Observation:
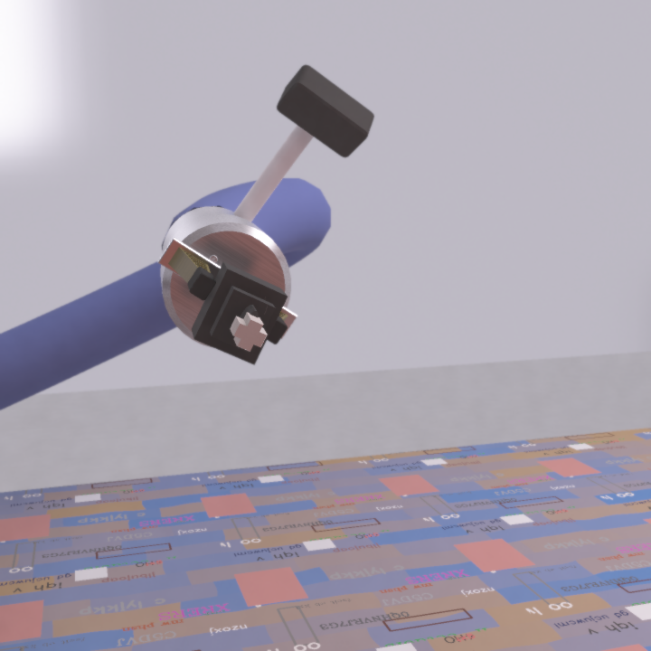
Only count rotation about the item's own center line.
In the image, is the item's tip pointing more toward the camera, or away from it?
toward
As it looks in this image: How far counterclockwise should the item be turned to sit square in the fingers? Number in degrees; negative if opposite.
-8
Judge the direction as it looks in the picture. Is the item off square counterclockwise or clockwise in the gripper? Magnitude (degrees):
8° counterclockwise
